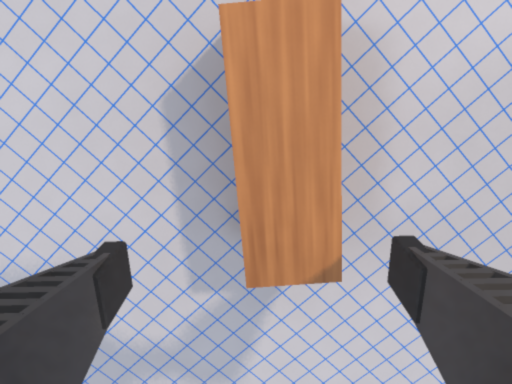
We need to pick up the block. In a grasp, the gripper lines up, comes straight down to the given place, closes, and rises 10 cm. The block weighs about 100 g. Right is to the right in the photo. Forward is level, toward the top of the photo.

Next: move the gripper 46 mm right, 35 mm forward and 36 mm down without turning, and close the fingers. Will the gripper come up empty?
Yes.
